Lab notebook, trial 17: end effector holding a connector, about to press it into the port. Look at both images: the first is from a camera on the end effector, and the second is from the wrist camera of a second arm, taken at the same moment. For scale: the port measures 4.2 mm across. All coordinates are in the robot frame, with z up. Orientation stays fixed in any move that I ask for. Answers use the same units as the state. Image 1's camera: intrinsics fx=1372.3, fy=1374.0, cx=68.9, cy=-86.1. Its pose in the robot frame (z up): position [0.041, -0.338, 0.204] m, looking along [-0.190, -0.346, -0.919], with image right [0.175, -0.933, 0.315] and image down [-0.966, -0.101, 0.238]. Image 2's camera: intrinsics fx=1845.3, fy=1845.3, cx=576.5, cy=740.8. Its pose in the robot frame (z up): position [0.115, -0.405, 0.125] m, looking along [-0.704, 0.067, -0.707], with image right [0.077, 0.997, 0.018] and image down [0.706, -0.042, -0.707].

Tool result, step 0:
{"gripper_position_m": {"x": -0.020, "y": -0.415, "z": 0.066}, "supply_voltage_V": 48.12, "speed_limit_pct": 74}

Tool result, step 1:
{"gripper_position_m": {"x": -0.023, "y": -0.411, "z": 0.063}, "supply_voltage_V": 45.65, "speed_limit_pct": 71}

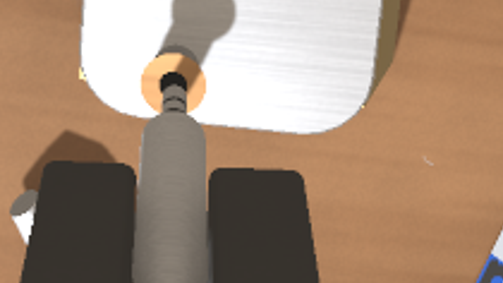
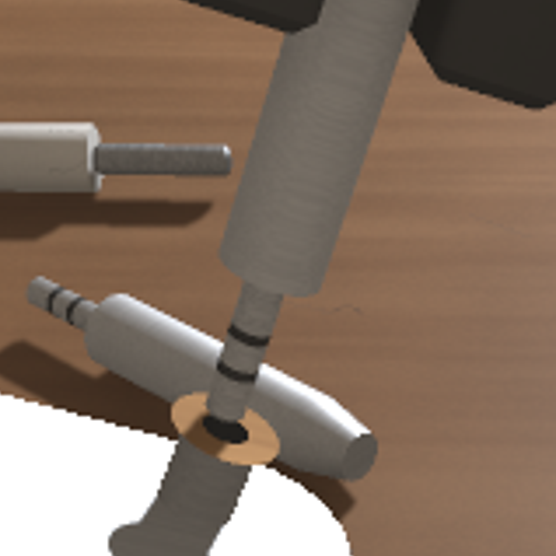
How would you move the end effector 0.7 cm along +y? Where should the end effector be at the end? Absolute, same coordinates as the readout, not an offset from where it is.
{"x": -0.023, "y": -0.404, "z": 0.063}

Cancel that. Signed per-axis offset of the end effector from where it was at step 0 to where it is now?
{"x": -0.003, "y": 0.004, "z": -0.003}

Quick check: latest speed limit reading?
71%

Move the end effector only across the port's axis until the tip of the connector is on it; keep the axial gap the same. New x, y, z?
{"x": -0.022, "y": -0.411, "z": 0.063}
